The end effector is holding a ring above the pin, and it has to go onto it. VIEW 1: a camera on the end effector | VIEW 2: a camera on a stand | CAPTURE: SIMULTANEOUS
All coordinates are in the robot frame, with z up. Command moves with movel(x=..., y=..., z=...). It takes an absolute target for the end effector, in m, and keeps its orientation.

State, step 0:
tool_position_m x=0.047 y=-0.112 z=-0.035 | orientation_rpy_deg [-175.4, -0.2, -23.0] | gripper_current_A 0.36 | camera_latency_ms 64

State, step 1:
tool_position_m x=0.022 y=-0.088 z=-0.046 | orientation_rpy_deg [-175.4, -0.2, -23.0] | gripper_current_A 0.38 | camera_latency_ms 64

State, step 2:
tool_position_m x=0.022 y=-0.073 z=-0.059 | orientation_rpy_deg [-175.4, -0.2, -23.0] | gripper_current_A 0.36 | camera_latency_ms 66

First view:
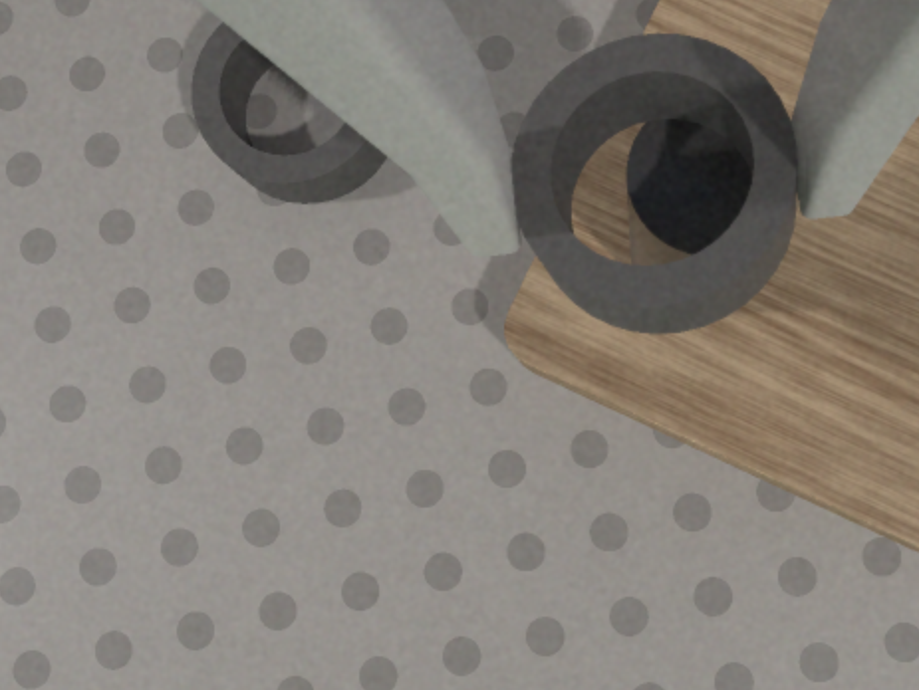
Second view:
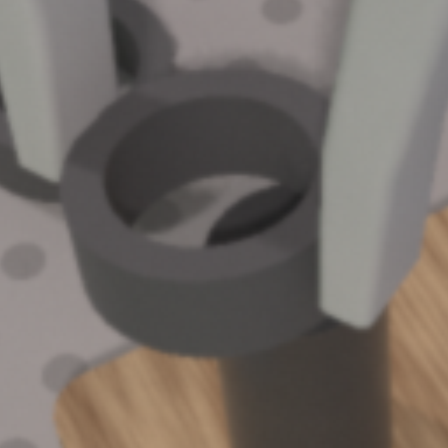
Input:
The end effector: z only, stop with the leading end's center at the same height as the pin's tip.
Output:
movel(x=0.022, y=-0.073, z=-0.062)

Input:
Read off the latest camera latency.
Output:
66 ms

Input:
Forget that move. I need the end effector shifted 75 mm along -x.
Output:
movel(x=-0.053, y=-0.073, z=-0.059)

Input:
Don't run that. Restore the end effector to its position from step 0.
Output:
movel(x=0.047, y=-0.112, z=-0.035)
